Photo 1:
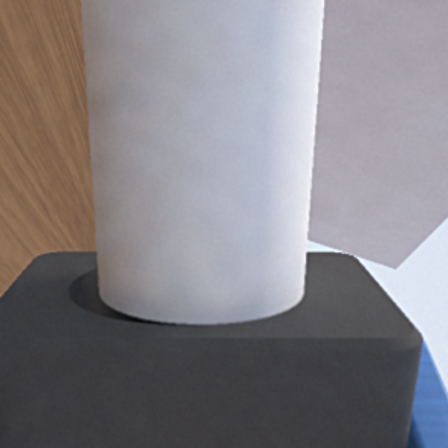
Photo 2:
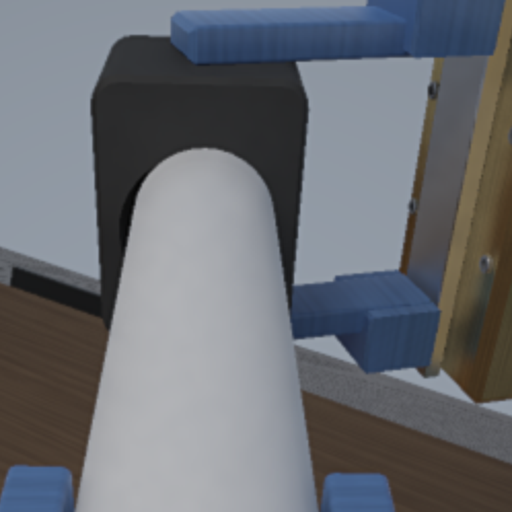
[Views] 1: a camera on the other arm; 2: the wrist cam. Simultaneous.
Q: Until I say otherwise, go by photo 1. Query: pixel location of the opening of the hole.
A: (180, 285)
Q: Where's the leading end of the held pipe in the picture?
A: (201, 288)
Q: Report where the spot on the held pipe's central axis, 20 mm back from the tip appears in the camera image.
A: (201, 164)
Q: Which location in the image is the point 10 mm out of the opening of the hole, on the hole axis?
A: (179, 227)
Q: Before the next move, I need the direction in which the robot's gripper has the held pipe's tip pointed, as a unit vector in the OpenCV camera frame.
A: [0.00, 0.91, 0.42]
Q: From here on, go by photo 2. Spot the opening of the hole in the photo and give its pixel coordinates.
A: (195, 234)
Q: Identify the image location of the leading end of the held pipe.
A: (204, 220)
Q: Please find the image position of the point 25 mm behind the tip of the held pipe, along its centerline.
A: (203, 262)
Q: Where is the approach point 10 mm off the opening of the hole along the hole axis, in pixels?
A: (195, 250)
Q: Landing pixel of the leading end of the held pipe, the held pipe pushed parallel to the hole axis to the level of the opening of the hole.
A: (204, 220)
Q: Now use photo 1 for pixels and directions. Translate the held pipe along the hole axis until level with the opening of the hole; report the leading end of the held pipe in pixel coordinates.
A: (201, 289)
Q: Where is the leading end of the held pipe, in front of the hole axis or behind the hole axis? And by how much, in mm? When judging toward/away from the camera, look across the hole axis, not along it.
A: In front, 2 mm
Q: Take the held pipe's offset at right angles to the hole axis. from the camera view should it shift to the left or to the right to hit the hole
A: to the left
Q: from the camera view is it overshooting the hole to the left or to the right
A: to the right
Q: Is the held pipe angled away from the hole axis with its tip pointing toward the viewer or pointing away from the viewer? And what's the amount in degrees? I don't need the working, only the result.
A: 0 degrees
